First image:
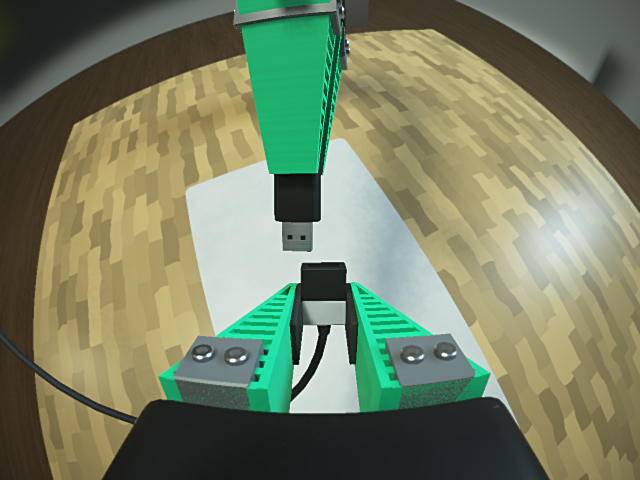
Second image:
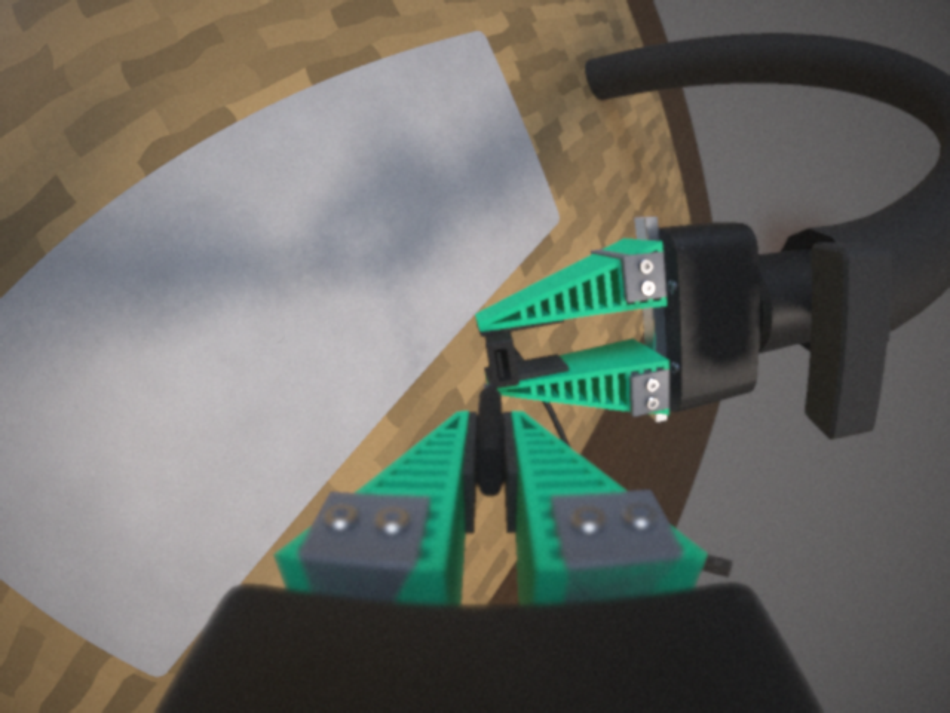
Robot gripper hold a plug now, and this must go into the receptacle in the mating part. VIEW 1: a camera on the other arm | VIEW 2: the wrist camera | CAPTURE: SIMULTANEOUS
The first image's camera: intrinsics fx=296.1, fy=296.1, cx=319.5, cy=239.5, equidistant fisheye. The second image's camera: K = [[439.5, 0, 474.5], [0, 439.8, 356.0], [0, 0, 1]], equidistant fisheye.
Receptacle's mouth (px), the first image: [323, 265]
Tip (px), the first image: [297, 250]
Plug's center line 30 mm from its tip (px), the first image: [297, 176]
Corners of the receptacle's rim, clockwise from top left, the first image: [308, 263], [338, 263], [339, 266], [307, 267]
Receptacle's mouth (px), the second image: [502, 365]
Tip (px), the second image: [490, 399]
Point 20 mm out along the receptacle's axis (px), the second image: [506, 385]
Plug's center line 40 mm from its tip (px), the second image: [490, 455]
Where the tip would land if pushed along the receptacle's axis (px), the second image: [490, 394]
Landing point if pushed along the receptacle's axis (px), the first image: [298, 261]
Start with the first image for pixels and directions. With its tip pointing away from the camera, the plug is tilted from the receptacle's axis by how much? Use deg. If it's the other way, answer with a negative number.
-1
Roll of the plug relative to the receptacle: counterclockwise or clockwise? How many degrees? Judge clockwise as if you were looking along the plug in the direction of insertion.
Clockwise, 8 degrees
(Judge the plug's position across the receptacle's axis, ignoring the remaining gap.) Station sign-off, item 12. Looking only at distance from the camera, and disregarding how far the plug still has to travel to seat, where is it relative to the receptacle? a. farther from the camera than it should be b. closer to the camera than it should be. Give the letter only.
a
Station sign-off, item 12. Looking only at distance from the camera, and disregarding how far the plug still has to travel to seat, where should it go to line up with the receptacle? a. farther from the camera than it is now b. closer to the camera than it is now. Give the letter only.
b
